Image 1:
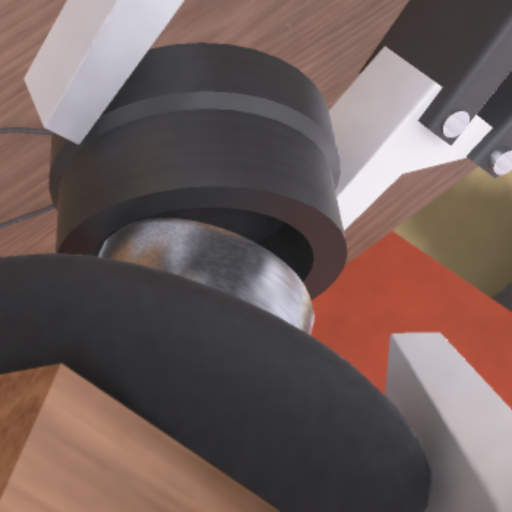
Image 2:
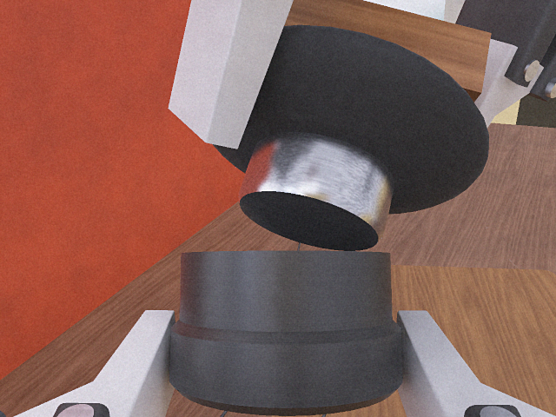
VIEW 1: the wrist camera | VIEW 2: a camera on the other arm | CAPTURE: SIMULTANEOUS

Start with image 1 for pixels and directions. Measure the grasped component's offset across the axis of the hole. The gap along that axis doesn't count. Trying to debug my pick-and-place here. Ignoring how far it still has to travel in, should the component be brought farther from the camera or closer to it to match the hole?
Farther
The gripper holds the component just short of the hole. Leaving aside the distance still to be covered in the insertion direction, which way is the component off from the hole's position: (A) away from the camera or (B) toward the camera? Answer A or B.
B
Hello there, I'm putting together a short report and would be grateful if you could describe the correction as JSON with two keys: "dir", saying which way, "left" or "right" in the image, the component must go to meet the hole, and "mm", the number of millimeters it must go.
{"dir": "left", "mm": 0.7}
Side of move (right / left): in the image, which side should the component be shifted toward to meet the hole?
Left
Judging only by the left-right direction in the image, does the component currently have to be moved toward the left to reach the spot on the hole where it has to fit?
Yes
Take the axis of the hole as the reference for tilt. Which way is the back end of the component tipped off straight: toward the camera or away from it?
The back end is tipped toward the camera.
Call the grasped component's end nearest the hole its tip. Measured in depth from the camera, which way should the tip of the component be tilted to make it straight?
Toward the camera
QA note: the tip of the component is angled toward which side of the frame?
Right
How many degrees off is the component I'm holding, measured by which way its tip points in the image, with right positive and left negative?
21°
